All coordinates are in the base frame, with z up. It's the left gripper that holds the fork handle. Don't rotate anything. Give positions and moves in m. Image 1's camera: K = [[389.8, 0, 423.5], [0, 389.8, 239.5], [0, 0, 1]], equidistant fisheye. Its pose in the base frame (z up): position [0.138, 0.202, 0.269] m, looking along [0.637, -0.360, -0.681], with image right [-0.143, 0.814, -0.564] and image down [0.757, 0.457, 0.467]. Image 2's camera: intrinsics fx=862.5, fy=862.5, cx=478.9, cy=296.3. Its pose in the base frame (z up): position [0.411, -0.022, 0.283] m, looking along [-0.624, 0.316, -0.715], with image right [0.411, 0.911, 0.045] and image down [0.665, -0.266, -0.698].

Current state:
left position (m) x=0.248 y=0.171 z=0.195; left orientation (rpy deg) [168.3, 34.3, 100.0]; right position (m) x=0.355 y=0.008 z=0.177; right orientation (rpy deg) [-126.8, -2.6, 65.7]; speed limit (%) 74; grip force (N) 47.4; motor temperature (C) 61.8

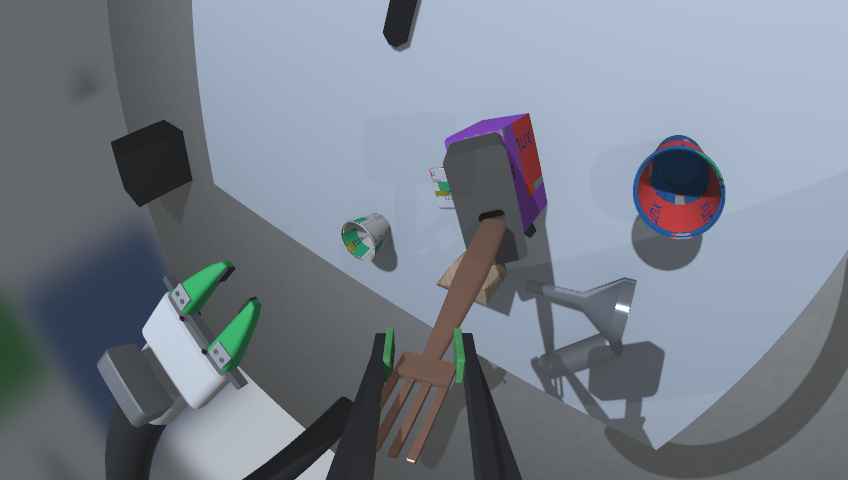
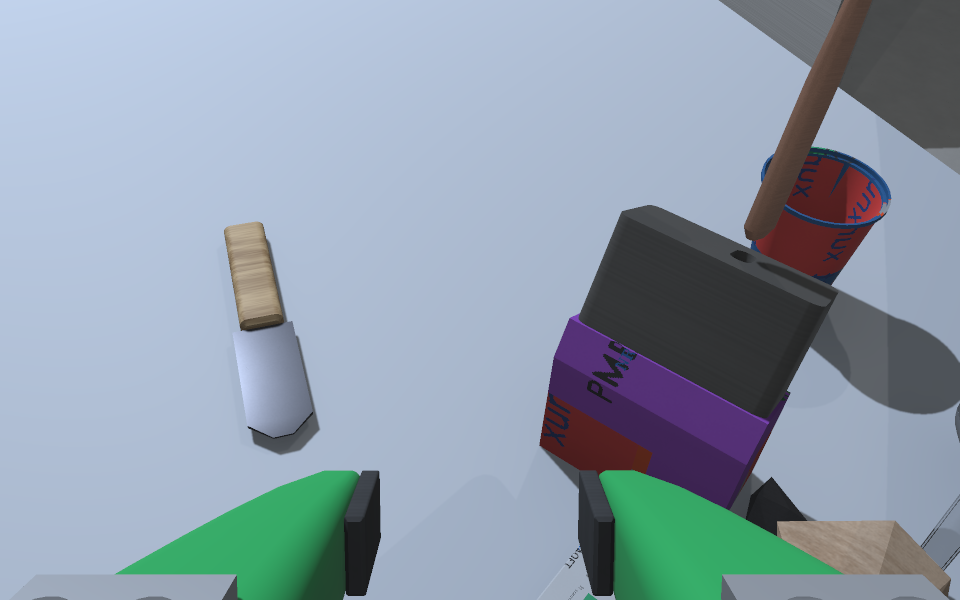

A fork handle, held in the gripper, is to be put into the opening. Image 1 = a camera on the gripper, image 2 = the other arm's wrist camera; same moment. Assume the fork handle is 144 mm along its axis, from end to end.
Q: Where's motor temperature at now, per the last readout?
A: 61.8 C

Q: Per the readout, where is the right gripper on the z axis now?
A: 0.177

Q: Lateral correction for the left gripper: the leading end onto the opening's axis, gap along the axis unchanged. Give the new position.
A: x=0.248 y=0.169 z=0.196
